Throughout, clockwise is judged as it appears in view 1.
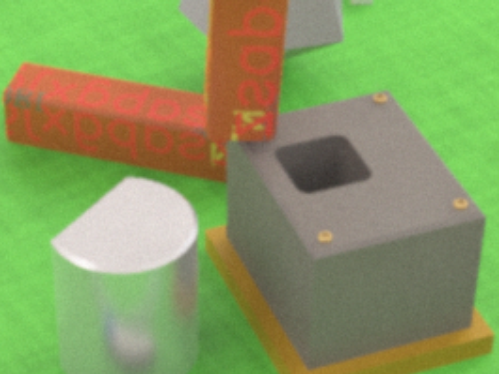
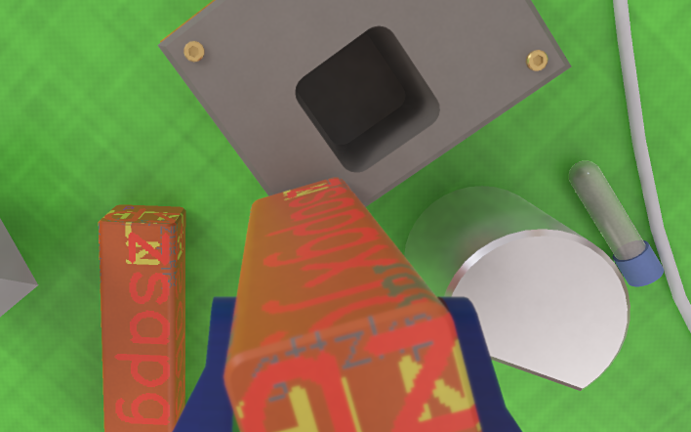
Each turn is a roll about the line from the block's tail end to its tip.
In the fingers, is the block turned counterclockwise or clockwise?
Counterclockwise

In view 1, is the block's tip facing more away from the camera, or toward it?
Away
